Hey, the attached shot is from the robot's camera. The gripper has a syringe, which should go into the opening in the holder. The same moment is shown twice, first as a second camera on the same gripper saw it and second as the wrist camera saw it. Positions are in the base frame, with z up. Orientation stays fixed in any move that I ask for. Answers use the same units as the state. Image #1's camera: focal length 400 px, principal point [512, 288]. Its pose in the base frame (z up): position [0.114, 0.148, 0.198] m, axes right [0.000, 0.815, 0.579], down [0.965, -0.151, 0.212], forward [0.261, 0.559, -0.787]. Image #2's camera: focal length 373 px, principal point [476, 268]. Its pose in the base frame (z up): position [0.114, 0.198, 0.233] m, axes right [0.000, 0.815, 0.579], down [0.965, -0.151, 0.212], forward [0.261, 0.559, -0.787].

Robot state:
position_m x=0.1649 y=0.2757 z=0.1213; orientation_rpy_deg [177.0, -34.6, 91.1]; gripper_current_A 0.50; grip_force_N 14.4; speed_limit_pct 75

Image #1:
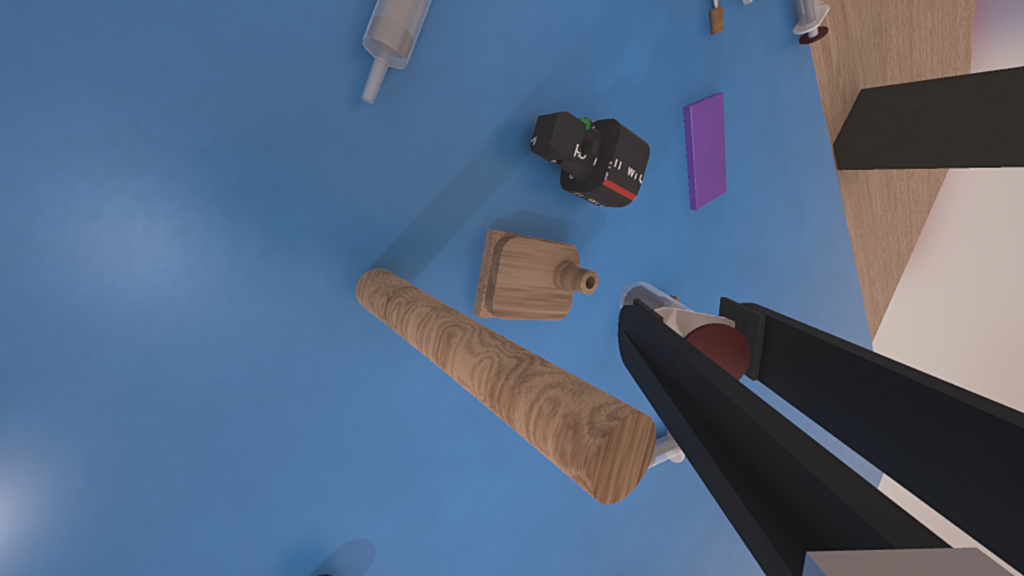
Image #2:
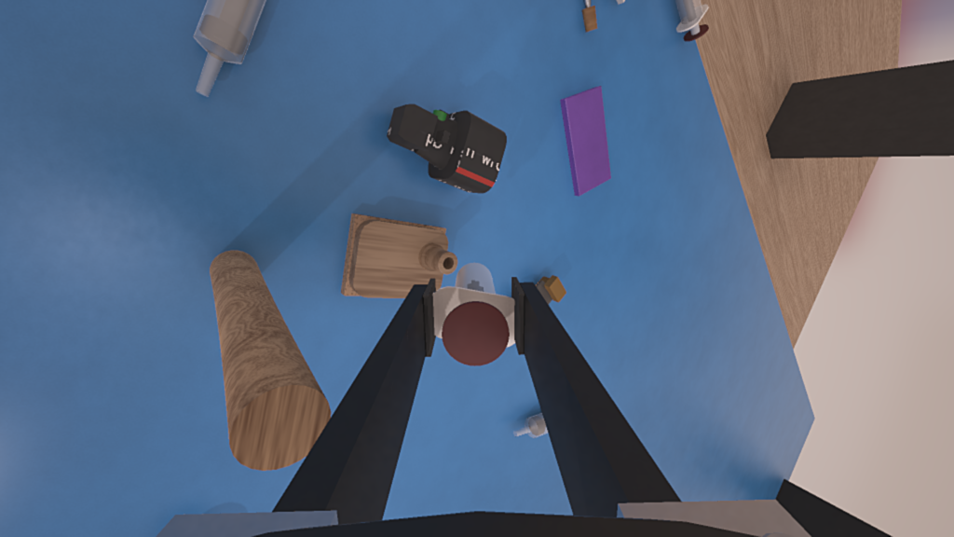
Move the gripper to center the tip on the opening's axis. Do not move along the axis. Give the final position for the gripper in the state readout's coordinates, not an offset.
x=0.1646 y=0.2726 z=0.1213

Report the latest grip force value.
14.4 N
